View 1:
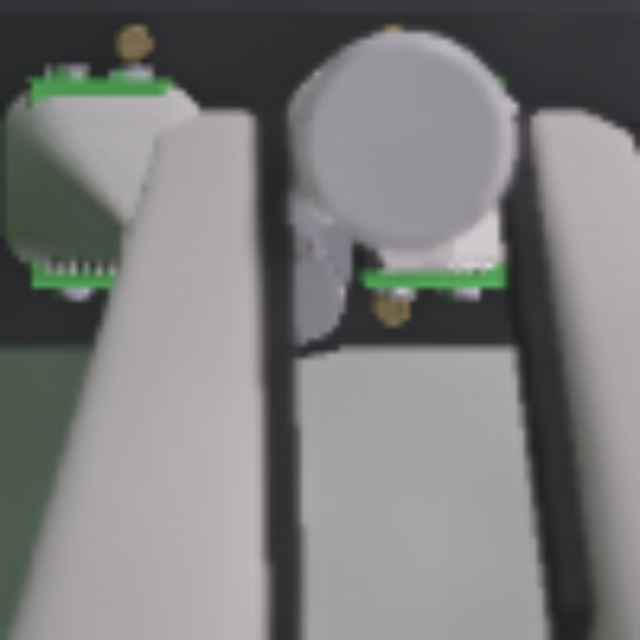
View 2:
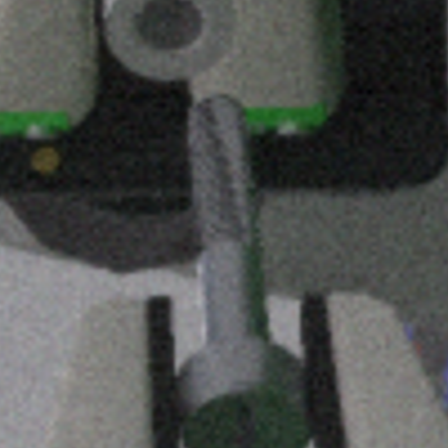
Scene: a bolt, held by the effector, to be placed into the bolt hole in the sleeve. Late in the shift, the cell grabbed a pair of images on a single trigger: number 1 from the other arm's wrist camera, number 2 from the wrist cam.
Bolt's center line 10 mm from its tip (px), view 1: x=296, y=286
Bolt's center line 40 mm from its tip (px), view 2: x=242, y=400
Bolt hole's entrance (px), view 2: x=170, y=27
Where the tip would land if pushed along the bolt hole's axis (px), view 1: x=301, y=300
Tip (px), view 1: x=301, y=299
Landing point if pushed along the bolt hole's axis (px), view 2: x=216, y=115
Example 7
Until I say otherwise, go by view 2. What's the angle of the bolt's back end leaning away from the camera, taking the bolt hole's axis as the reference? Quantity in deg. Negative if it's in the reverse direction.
-2.2
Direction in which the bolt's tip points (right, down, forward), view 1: [0.00, 0.05, -1.00]
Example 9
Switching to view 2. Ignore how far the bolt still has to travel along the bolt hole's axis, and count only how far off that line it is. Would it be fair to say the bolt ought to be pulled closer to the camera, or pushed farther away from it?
pulled
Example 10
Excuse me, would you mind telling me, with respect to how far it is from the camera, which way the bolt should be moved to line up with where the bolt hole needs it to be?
Nearer the camera
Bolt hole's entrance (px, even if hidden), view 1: x=370, y=144
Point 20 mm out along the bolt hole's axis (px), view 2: x=178, y=160
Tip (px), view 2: x=216, y=116
